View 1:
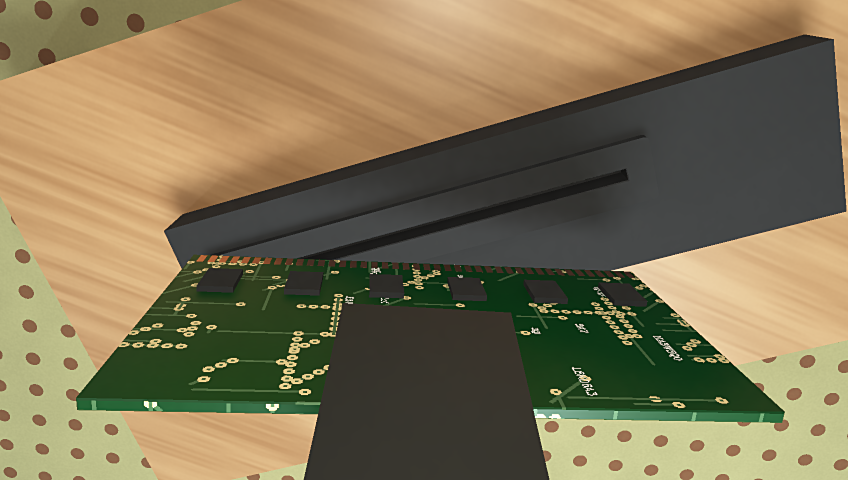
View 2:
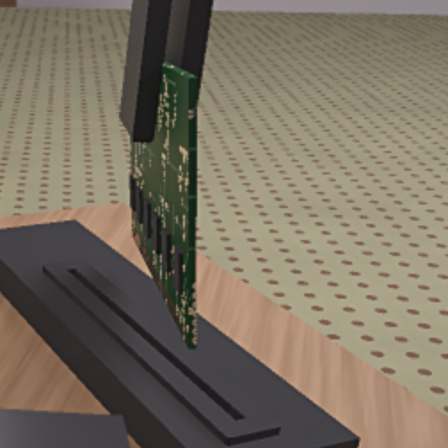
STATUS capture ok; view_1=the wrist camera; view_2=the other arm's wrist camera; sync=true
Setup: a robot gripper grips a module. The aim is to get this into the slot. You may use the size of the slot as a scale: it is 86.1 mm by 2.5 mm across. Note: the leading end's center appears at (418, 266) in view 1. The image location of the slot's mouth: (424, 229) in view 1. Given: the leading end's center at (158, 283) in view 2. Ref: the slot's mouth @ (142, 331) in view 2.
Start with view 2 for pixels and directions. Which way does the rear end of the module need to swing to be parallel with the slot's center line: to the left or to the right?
right

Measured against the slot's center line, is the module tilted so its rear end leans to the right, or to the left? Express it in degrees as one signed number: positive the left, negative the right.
6

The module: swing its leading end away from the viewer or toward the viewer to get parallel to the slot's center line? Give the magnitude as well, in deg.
5 degrees away

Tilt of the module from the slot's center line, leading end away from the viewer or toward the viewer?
toward

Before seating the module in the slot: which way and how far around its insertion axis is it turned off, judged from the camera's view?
clockwise 21°

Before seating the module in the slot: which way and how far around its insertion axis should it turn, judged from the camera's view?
counterclockwise 21°

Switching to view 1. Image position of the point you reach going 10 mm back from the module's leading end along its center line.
(422, 285)

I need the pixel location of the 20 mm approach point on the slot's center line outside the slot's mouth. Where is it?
(421, 268)

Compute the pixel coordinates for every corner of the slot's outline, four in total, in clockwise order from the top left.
(241, 273), (620, 170), (622, 181), (245, 283)

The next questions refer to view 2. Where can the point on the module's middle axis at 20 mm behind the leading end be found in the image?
(157, 201)

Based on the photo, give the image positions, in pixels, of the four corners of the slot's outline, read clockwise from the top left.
(68, 270), (76, 269), (242, 414), (232, 417)

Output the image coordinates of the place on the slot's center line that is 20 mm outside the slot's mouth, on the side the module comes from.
(149, 257)

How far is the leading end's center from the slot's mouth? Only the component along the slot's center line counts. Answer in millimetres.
14 mm

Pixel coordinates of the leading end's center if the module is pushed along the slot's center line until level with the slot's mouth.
(153, 332)

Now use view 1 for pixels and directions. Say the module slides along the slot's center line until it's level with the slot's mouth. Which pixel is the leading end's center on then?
(421, 241)
